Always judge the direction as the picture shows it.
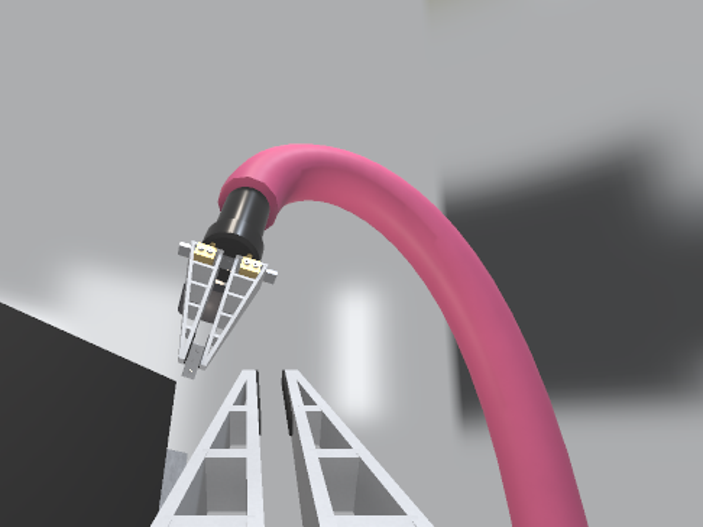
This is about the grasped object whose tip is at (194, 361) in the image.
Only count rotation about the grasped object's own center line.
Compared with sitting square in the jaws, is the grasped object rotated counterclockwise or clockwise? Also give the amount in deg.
clockwise, 1 degree
